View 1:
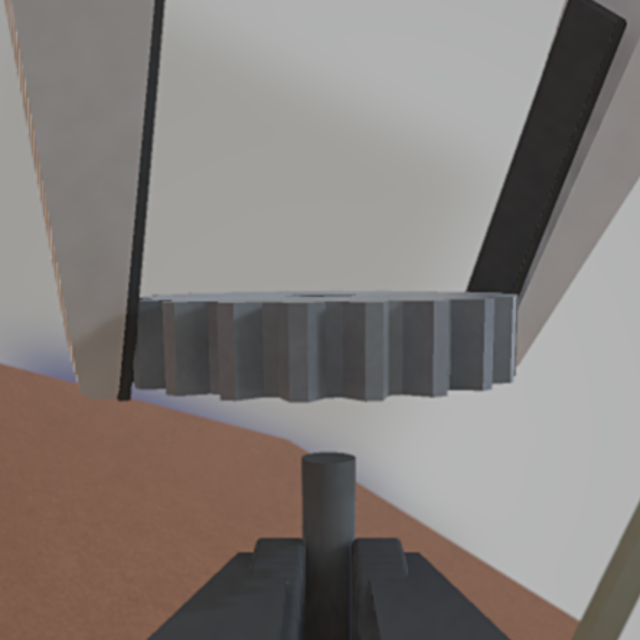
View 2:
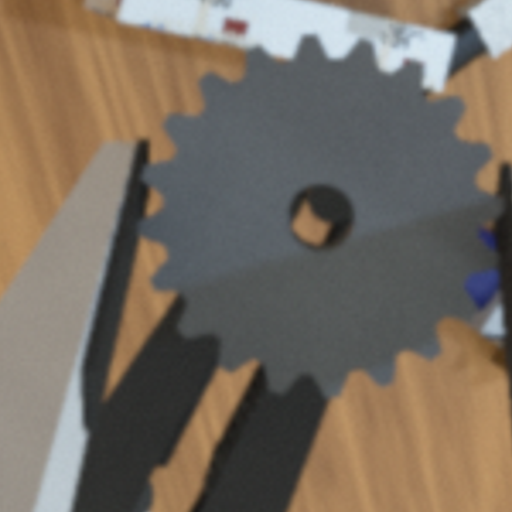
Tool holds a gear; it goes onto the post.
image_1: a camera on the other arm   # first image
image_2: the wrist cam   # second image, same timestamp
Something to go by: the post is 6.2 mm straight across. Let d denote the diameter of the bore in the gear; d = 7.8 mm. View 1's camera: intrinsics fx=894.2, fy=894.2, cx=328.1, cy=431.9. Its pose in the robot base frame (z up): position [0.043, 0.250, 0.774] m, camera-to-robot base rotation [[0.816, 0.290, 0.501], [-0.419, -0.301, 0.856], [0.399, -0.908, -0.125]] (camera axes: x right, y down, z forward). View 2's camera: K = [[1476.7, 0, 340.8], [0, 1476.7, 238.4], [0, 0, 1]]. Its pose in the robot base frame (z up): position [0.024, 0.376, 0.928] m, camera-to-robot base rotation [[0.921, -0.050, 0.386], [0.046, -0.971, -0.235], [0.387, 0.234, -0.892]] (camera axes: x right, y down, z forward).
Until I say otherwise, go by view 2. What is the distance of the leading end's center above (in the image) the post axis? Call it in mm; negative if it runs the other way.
-0.8

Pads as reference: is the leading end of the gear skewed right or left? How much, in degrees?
0 degrees

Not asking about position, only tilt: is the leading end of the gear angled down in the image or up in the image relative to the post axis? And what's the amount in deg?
0 degrees

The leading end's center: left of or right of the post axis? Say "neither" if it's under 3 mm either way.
neither

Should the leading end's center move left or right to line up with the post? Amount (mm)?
1.3 mm right
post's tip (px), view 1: [328, 457]
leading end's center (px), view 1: [321, 374]
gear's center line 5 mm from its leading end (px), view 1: [320, 329]
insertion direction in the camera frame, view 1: [0.00, 0.98, 0.18]
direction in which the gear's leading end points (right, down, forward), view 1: [0.01, 0.98, 0.18]
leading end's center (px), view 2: [321, 212]
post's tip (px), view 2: [331, 199]
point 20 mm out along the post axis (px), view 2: [333, 212]
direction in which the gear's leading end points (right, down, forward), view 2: [-0.01, -0.09, 1.00]
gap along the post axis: 9.6 mm
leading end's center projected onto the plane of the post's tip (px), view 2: [321, 206]
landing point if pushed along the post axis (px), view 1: [321, 460]
